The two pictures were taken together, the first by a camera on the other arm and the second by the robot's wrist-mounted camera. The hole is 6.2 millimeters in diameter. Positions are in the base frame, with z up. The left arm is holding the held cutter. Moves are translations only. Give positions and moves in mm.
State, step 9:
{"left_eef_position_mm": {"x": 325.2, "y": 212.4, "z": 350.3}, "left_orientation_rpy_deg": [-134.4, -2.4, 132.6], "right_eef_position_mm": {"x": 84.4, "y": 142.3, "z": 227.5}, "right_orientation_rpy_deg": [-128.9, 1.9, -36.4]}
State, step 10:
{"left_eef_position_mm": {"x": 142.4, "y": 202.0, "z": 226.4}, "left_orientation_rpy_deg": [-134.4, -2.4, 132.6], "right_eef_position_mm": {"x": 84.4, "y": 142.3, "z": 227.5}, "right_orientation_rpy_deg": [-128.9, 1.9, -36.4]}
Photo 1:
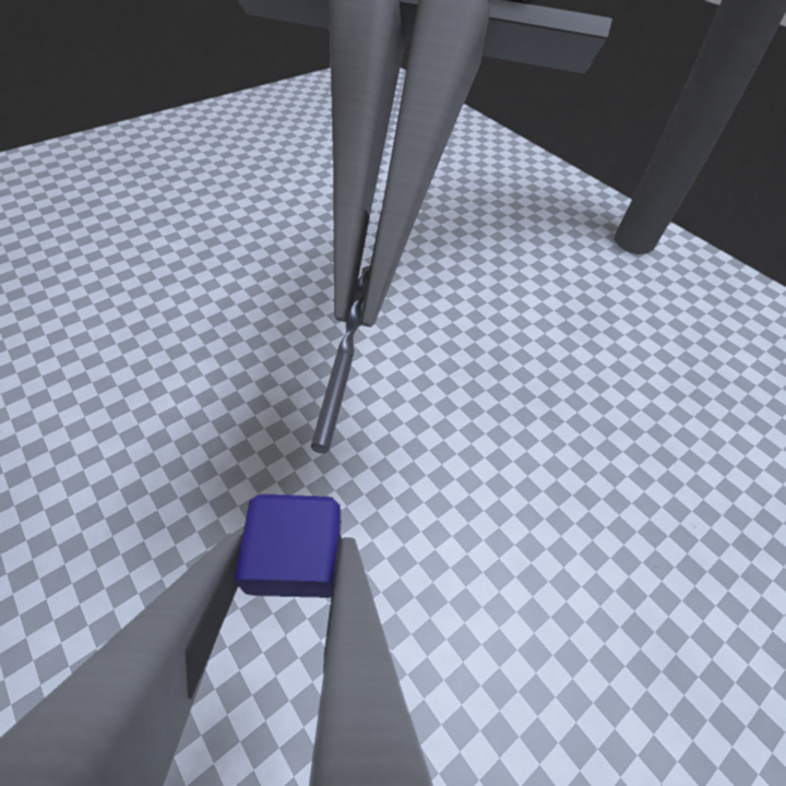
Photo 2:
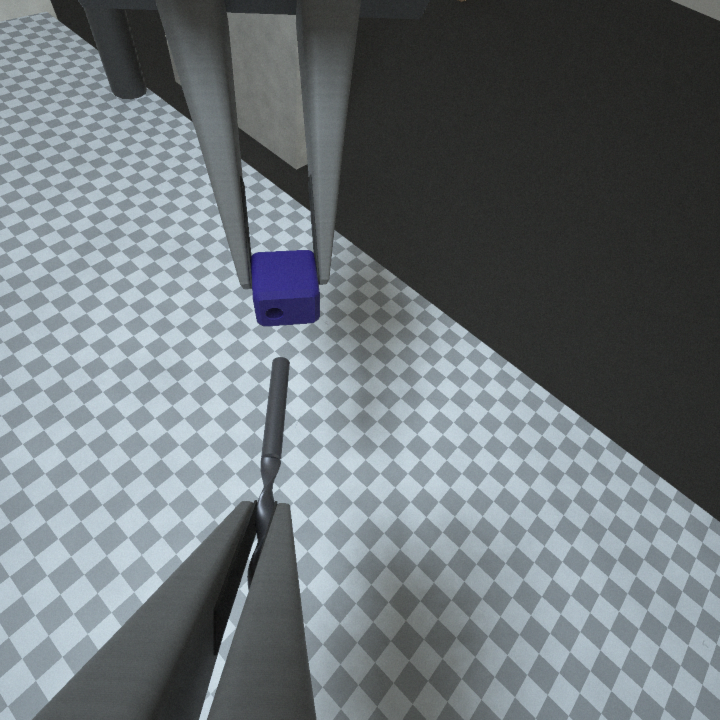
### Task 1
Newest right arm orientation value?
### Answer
[-128.9, 1.9, -36.4]
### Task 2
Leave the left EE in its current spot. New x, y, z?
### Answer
{"x": 142.4, "y": 202.0, "z": 226.4}
